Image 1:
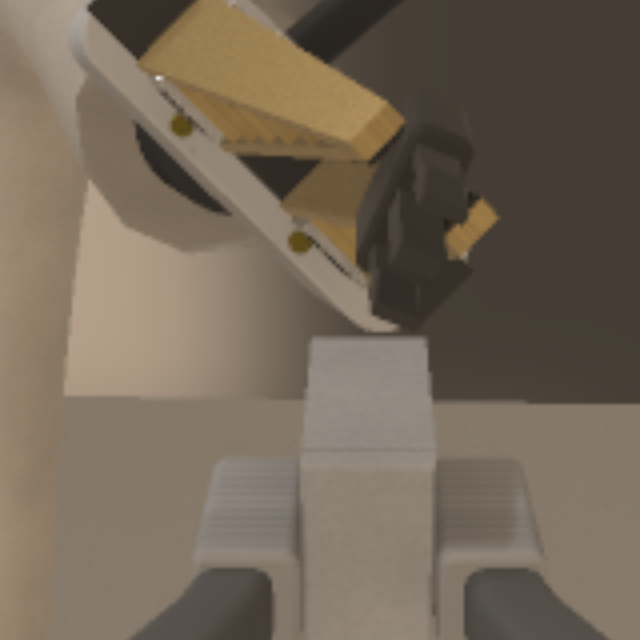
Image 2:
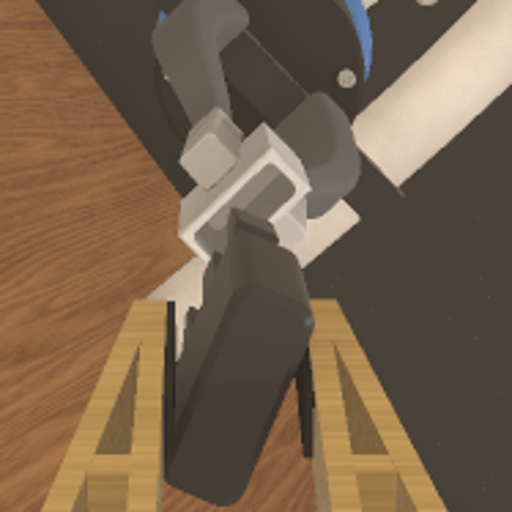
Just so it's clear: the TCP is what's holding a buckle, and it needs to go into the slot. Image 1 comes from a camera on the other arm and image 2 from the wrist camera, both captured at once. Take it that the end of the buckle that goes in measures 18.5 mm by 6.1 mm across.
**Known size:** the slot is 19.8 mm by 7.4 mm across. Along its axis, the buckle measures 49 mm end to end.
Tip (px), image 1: (419, 264)
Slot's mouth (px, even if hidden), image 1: (368, 451)
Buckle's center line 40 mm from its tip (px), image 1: (412, 180)
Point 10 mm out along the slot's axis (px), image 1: (368, 411)
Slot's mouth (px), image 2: (244, 213)
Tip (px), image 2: (229, 270)
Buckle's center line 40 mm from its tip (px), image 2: (235, 368)
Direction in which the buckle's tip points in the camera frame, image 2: [0.00, 0.00, 1.00]
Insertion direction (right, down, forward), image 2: [0.00, 0.00, 1.00]
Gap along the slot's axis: 56.9 mm
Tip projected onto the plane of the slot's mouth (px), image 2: (223, 186)
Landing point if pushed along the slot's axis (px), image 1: (434, 445)

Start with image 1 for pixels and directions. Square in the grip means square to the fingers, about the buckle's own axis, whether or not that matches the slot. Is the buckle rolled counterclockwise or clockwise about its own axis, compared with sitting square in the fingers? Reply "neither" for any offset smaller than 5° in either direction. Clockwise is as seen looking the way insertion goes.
Clockwise

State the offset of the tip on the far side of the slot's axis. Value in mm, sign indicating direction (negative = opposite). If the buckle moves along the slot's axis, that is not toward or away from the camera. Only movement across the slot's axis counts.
-0.3

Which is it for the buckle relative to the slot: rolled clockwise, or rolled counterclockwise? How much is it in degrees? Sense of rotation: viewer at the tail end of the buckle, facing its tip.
Counterclockwise, 23°

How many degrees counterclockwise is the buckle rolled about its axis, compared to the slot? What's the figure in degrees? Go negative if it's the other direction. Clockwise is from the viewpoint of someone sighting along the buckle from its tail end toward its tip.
+23

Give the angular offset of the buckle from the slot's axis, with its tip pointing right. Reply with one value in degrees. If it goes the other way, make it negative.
0

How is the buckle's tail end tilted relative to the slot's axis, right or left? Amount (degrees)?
0°

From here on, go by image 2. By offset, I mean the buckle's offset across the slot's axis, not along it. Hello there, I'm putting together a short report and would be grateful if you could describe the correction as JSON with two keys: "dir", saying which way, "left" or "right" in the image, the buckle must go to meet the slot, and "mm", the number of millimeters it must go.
{"dir": "right", "mm": 3.8}

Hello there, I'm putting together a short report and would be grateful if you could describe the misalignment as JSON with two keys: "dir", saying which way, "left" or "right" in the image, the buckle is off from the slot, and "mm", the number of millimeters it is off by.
{"dir": "left", "mm": 3.8}
